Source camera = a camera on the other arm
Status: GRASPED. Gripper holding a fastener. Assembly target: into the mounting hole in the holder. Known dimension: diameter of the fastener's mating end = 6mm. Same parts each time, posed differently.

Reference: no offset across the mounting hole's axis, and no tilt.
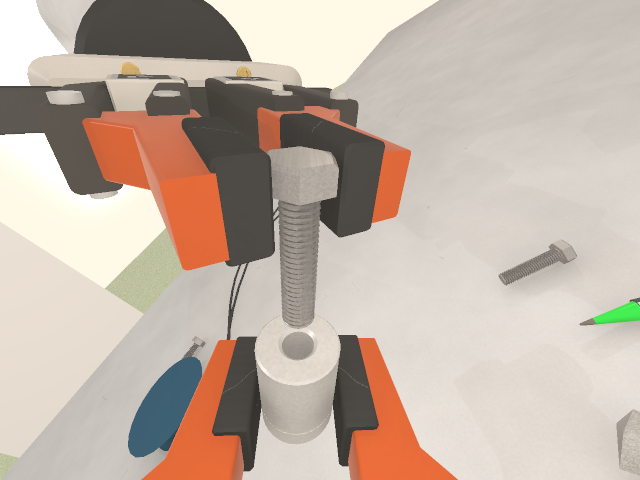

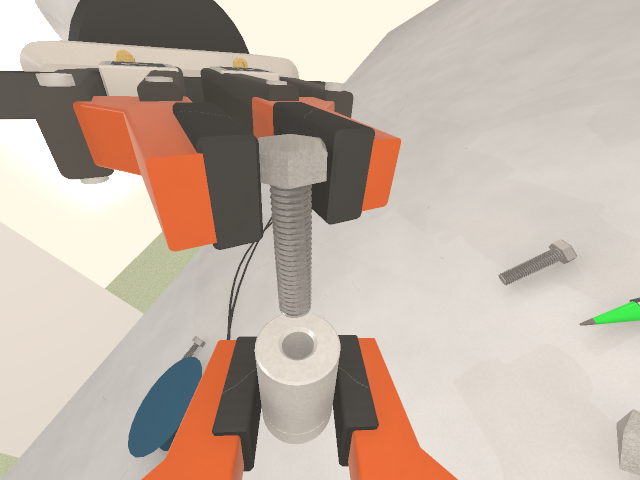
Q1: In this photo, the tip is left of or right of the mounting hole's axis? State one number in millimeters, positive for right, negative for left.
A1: -1
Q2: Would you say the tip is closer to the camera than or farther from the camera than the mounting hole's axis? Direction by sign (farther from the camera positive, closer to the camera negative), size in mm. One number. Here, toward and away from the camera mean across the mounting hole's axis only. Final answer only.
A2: 1
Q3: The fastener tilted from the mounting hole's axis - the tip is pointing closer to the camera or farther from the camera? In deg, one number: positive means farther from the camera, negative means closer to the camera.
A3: -1
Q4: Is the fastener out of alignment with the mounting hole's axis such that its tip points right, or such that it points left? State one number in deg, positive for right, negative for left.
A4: 2
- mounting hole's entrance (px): [298, 342]
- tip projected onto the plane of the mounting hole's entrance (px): [295, 337]
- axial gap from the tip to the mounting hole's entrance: 9 mm

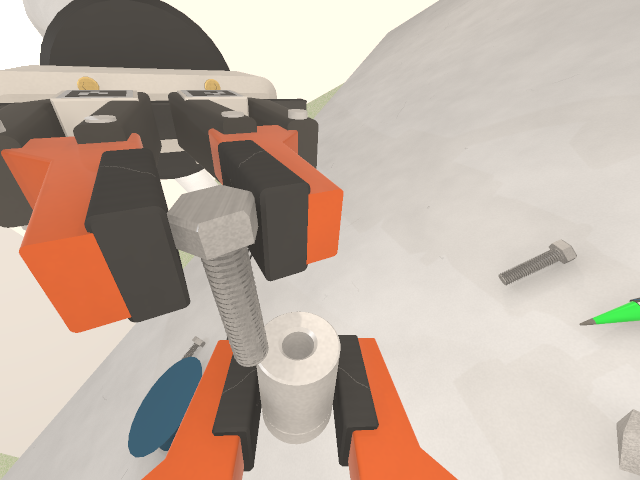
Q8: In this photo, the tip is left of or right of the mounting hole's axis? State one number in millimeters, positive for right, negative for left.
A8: -9
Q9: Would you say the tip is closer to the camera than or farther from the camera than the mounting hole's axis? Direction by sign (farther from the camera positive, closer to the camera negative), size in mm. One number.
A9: -3
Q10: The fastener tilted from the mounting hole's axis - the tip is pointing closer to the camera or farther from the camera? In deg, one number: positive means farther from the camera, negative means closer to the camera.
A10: 1
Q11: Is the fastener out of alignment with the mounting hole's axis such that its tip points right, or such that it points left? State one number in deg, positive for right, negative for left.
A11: 4
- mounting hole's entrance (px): [298, 342]
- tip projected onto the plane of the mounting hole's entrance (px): [253, 364]
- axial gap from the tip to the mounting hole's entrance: 4 mm

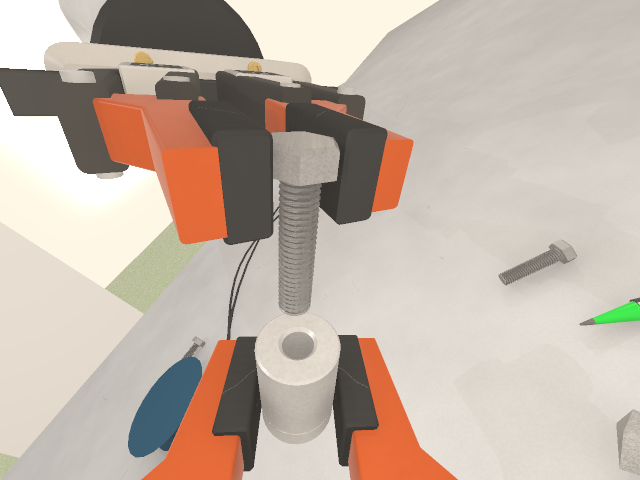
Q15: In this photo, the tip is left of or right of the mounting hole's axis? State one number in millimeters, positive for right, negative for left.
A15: -1
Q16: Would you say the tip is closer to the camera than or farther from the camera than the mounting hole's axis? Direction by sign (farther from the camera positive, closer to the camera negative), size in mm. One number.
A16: 1
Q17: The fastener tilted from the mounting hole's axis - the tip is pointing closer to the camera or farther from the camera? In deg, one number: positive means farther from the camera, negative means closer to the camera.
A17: -1
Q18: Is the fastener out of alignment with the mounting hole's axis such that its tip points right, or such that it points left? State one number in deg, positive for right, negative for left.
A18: -2
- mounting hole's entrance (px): [298, 342]
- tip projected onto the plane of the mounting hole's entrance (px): [294, 337]
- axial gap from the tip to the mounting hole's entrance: 9 mm

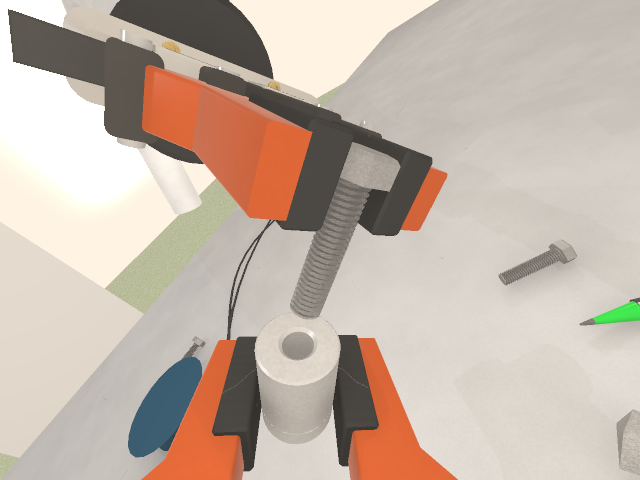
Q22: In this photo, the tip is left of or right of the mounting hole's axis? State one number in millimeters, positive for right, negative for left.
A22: 1
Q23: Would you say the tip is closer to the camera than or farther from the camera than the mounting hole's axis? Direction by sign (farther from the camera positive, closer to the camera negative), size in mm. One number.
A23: 0
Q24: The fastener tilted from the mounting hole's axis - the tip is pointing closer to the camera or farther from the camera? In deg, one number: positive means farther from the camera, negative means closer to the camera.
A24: -8
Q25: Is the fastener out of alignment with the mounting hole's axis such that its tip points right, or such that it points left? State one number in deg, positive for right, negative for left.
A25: -16
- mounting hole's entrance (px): [298, 342]
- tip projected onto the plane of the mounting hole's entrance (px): [304, 340]
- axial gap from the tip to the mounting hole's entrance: 9 mm

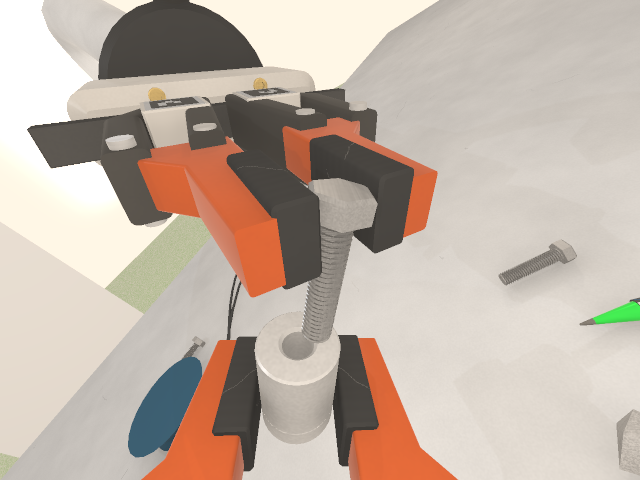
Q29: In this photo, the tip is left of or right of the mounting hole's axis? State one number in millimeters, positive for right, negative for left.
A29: 3
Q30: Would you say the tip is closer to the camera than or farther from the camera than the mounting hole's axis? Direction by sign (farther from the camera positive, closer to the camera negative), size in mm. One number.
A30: 1
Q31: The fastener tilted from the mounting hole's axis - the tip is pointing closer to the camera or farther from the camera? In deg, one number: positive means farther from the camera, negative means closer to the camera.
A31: -3
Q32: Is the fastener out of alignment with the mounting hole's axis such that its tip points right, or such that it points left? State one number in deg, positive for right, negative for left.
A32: -5
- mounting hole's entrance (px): [298, 342]
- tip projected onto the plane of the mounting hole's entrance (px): [315, 340]
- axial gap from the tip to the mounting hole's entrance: 3 mm
